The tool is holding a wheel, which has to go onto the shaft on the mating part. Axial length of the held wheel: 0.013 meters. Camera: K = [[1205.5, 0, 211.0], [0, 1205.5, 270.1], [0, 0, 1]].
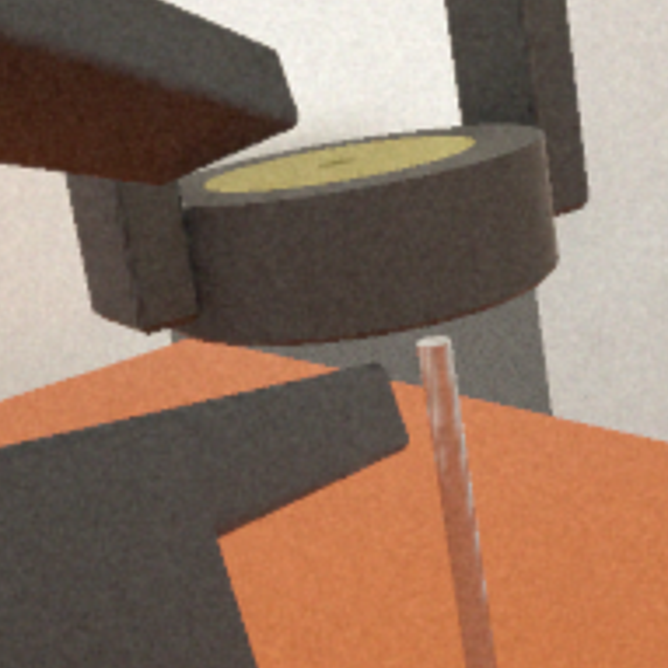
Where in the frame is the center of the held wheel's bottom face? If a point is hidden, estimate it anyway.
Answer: (357, 289)
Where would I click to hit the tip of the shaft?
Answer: (433, 341)
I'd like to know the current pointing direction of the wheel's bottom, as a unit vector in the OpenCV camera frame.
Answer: [0.17, 0.97, 0.19]
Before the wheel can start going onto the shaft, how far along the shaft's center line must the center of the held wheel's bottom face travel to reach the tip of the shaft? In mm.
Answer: 7.1 mm
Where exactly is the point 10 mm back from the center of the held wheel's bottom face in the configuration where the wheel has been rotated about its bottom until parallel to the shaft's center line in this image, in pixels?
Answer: (342, 192)
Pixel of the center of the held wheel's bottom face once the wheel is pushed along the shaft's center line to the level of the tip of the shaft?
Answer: (368, 356)
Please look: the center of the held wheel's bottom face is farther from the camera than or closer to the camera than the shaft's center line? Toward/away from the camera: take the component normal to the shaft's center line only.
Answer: closer
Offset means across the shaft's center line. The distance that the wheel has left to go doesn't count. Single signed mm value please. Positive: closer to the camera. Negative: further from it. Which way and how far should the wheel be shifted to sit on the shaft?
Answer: -2.1
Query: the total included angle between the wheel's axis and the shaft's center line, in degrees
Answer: 0.0
